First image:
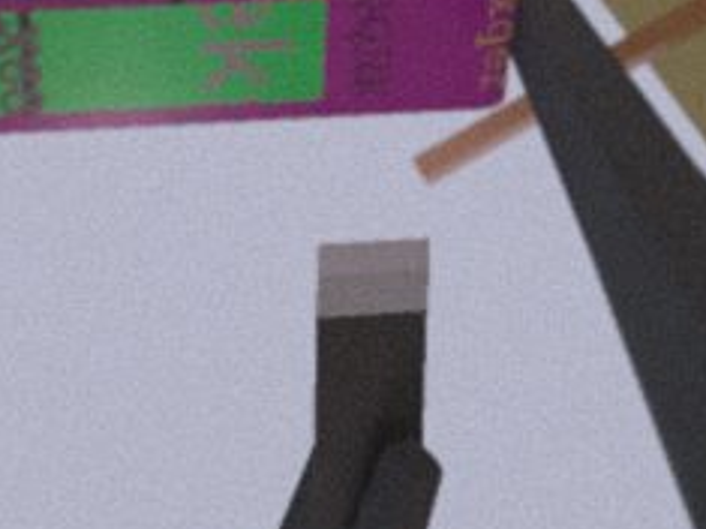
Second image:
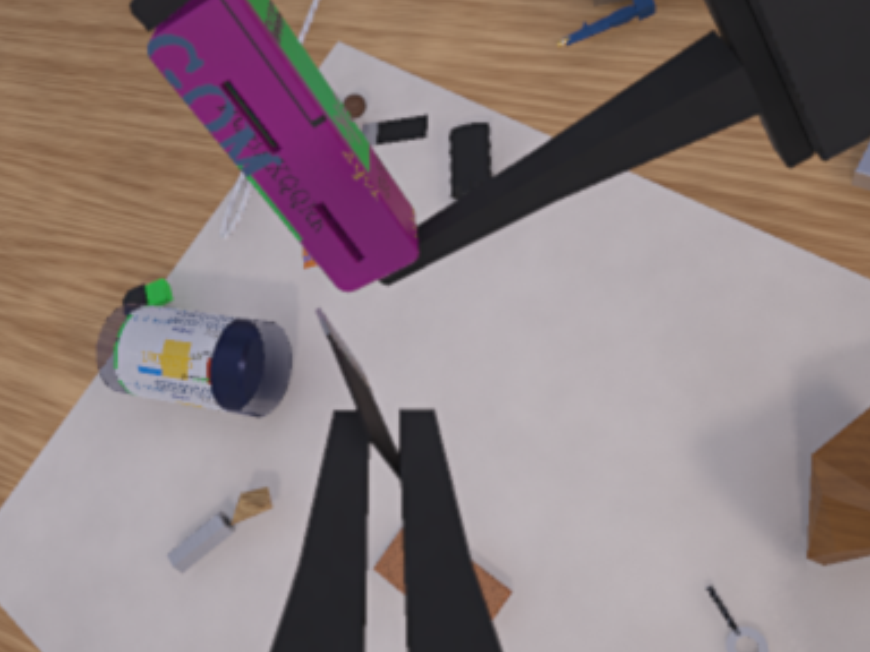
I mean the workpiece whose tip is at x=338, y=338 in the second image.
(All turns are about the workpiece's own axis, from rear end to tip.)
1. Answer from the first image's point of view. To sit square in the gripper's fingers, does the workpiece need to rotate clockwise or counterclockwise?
Counterclockwise
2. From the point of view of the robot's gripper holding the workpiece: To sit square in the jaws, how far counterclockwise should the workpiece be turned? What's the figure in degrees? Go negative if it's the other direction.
-29
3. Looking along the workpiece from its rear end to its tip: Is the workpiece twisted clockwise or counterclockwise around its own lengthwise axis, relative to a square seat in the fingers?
Counterclockwise
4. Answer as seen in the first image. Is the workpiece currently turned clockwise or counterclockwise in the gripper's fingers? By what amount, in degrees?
Clockwise, 29 degrees
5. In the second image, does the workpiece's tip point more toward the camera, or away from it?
Away
